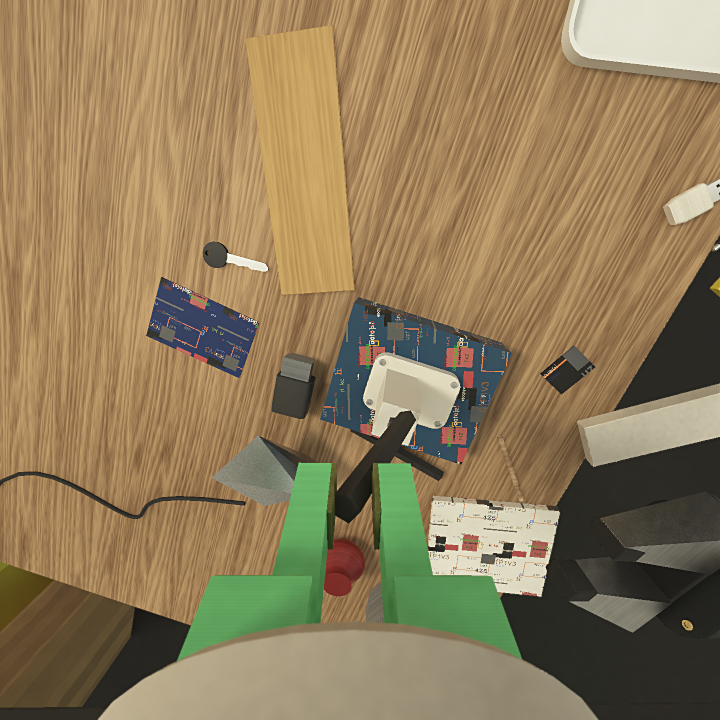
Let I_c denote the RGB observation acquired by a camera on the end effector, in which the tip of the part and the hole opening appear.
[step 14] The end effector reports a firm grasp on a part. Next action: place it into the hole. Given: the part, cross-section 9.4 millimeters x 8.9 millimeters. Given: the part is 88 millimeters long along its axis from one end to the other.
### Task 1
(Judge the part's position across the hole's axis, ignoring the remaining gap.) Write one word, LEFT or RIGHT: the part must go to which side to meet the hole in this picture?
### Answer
LEFT
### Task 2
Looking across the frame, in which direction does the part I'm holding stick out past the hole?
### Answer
To the right.
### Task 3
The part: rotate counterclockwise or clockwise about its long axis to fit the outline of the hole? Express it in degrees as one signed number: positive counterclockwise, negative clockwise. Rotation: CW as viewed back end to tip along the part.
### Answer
-15
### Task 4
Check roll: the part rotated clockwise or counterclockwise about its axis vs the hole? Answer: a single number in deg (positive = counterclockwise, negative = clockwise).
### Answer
15
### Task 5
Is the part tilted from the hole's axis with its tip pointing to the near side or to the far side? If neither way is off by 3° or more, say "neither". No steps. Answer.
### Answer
far side
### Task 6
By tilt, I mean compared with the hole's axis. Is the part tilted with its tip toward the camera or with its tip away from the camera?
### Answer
It's tilted 9° with its tip away from the camera.
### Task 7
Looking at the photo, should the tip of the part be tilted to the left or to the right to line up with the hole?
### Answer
To the left.
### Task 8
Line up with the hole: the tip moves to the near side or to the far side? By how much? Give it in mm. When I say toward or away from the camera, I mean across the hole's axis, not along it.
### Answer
10 mm to the far side
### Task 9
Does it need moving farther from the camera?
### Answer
Yes.
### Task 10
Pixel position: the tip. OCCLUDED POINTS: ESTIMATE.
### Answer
(407, 418)
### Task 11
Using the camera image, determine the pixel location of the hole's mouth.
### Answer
(395, 424)
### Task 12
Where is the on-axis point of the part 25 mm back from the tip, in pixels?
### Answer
(395, 434)
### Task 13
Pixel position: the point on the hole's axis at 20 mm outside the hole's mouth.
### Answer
(394, 443)
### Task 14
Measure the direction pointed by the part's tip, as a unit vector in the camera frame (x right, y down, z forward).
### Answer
[0.31, -0.14, 0.94]
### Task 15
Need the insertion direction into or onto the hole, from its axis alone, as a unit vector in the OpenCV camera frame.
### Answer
[0.10, -0.30, 0.95]
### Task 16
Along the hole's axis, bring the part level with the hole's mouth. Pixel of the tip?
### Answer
(406, 408)
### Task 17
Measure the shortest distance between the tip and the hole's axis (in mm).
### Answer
12
